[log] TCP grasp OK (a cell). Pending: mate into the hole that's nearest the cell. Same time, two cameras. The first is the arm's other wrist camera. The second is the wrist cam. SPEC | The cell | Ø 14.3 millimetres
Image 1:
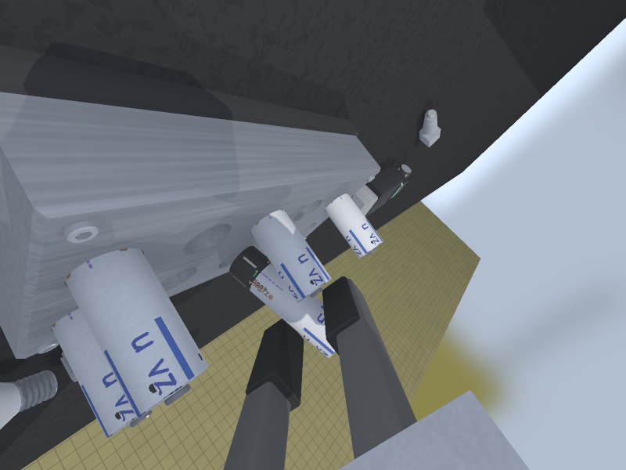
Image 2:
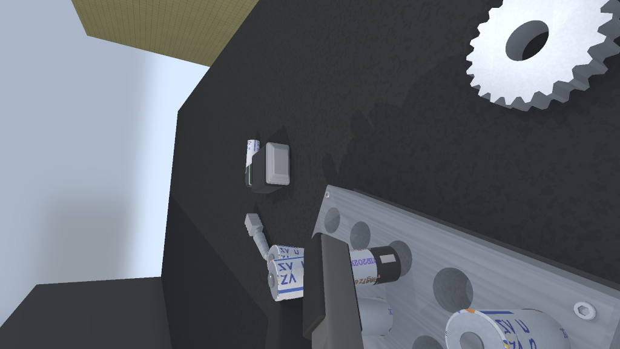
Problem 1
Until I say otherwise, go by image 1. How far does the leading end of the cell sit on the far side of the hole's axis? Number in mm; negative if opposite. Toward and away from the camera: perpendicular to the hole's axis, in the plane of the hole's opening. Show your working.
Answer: Image 1: tip at [241, 259], hole at [234, 257]
Image 2: tip at [390, 263], hole at [397, 258]
Let g be the gap along the axis, d the offset away from image 1's camera, and s the offset to the right in image 1
s ≈ 2.0 mm
In image 1 it looks 2.0 mm out along the axis: 0.97 g + 0.23 d = 2.0
In image 2 it looks 2.3 mm across the axis (down is positive): -0.93 d + 0.37 s = 2.3
Solving: g = 2.5 mm, d = -1.7 mm
Final answer: -1.7
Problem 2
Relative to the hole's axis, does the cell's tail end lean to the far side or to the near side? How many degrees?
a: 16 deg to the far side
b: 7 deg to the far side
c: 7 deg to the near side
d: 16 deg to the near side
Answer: c
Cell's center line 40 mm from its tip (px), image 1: [319, 324]
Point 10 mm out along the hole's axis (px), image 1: [247, 278]
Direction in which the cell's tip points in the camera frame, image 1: [-0.78, -0.60, 0.19]
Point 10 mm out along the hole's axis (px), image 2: [380, 256]
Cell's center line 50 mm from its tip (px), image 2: [272, 280]
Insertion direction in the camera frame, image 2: [0.84, 0.22, 0.49]
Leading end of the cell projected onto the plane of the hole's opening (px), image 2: [395, 263]
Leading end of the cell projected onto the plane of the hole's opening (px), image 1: [238, 254]
